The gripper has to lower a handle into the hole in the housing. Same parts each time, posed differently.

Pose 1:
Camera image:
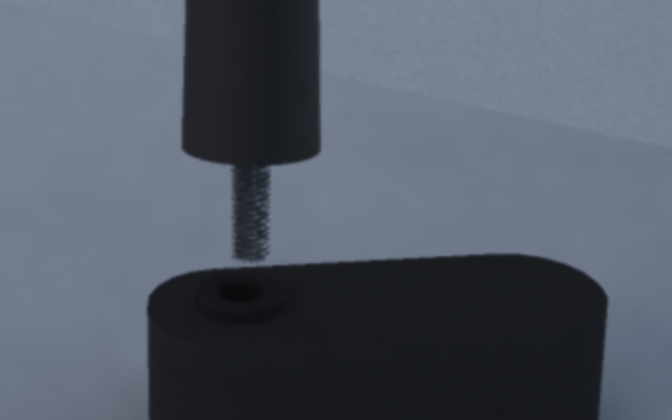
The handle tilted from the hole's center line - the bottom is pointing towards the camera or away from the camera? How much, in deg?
5.5° towards
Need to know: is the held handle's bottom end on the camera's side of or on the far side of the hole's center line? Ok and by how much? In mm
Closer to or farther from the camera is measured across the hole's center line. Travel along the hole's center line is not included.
0.6 mm to the camera's side
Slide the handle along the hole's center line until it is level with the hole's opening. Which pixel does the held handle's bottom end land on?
(249, 291)
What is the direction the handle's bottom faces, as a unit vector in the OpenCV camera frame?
[0.00, 0.99, 0.15]
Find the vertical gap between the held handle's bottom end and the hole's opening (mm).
5.7

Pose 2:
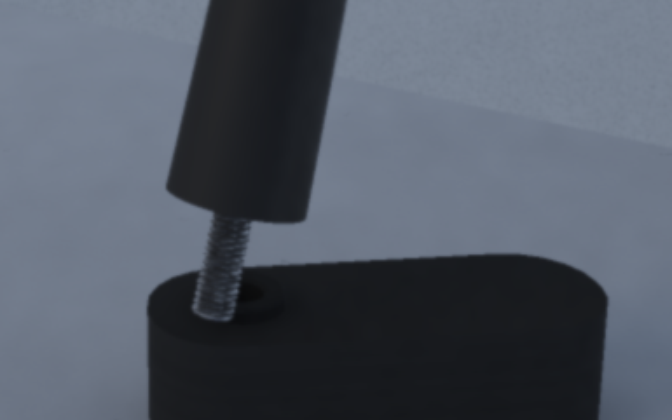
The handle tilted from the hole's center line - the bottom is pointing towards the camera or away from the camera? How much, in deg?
10.4° towards
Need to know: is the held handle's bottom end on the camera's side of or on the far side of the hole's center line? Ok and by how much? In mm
9.3 mm to the camera's side
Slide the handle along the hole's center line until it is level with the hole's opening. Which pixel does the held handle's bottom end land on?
(212, 319)
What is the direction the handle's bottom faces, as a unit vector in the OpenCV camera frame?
[-0.20, 0.98, 0.08]
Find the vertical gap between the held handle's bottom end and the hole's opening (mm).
0.9

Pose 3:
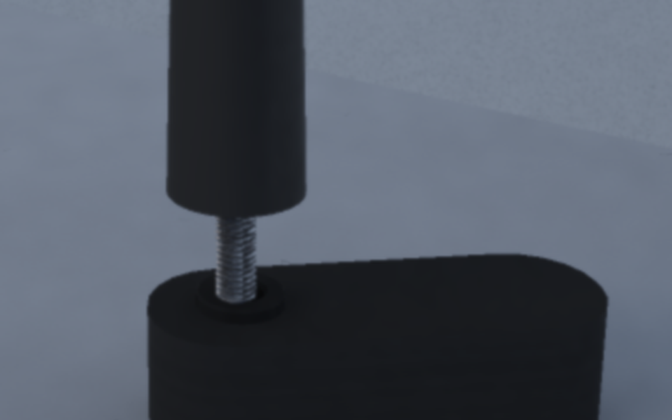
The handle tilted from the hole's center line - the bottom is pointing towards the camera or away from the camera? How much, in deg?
0.0°
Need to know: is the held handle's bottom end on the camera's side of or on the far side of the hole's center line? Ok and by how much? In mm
1.8 mm to the camera's side
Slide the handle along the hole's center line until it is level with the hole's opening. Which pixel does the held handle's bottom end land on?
(235, 295)
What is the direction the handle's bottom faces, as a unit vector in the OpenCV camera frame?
[0.02, 0.97, 0.25]
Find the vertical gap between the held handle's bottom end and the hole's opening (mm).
0.2

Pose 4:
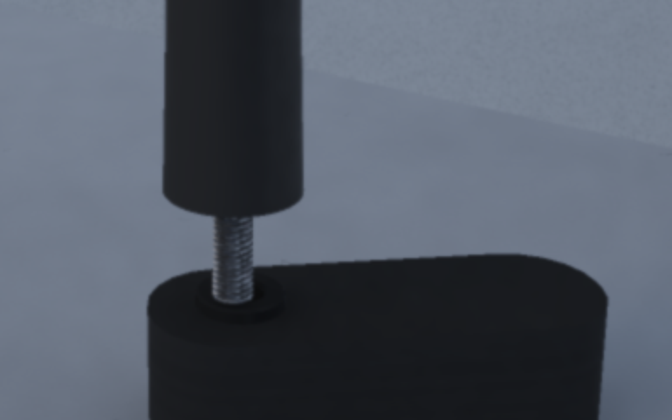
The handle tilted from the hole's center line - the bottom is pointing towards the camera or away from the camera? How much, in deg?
0.0°
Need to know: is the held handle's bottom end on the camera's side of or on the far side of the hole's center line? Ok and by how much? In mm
3.1 mm to the camera's side
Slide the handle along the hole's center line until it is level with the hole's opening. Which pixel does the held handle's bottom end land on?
(232, 299)
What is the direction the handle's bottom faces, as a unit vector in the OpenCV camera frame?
[0.02, 0.97, 0.25]
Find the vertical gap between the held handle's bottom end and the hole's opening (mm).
0.7

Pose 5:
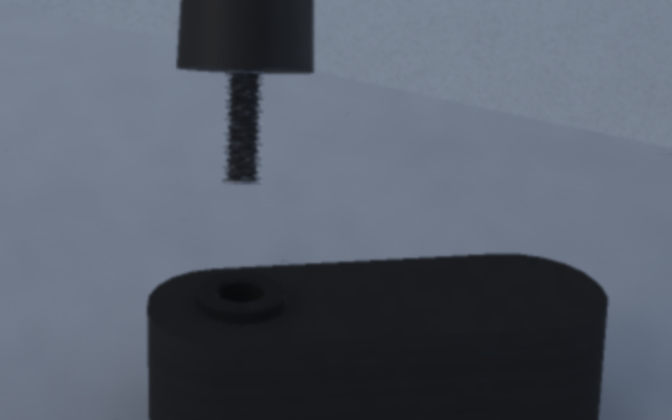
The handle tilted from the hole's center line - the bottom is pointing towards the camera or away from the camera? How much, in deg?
19.8° towards
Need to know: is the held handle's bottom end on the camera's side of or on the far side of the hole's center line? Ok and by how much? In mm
0.0 mm
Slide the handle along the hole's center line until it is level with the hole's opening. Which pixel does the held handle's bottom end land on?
(241, 289)
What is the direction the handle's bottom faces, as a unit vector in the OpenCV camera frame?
[-0.04, 1.00, -0.09]
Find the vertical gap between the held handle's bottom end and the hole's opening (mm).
16.8
